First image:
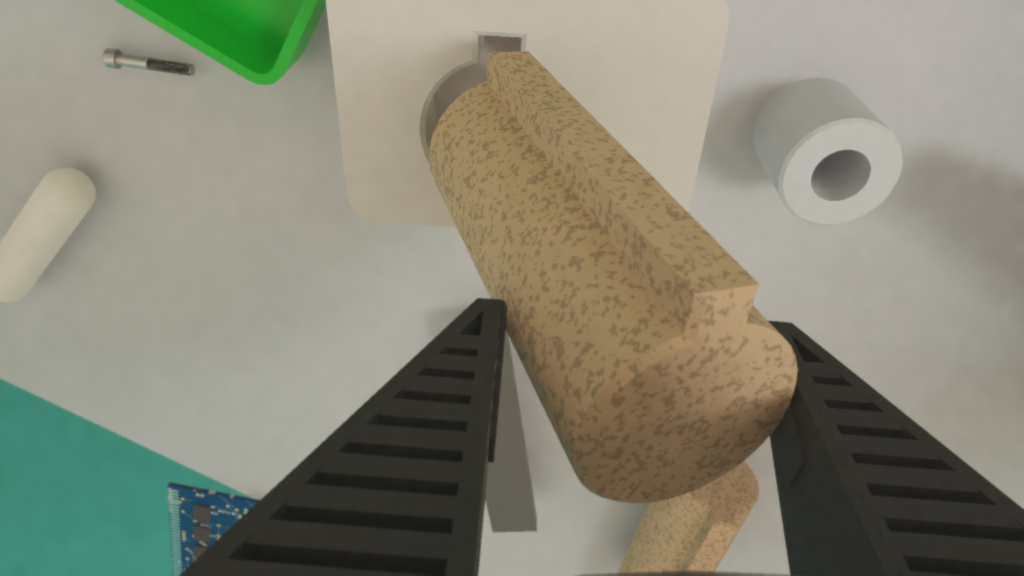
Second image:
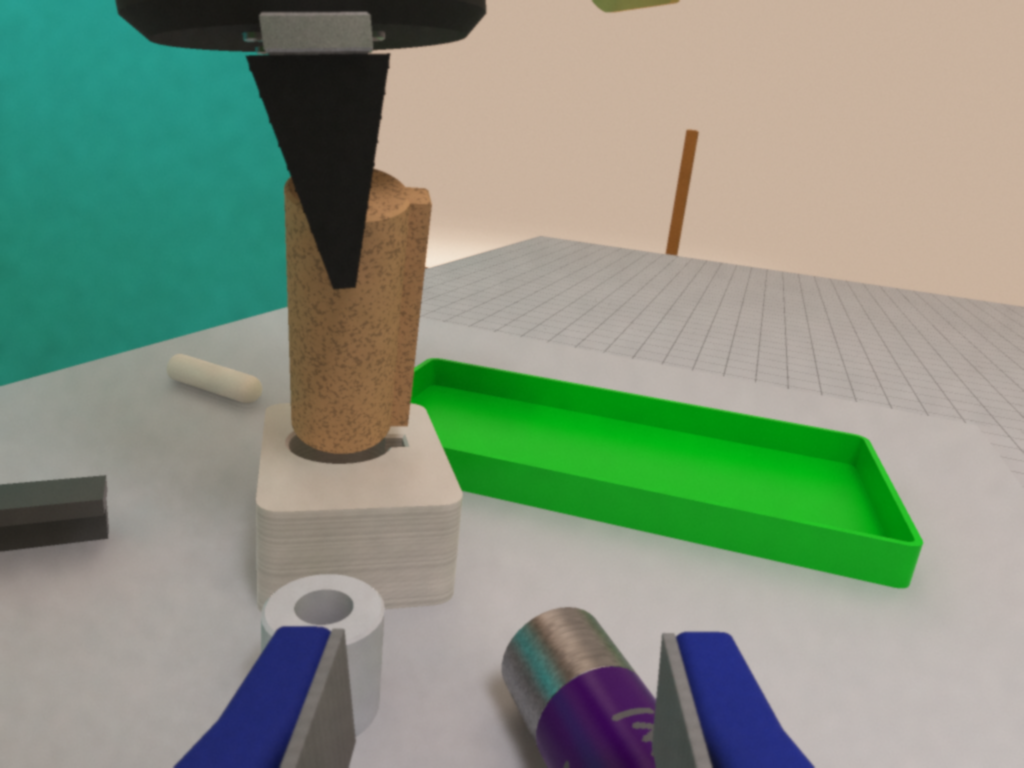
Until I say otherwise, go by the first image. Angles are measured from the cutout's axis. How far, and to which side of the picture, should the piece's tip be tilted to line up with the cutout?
21° to the right
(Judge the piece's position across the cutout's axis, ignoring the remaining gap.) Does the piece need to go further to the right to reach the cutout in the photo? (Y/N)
N
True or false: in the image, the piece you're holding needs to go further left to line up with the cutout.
True
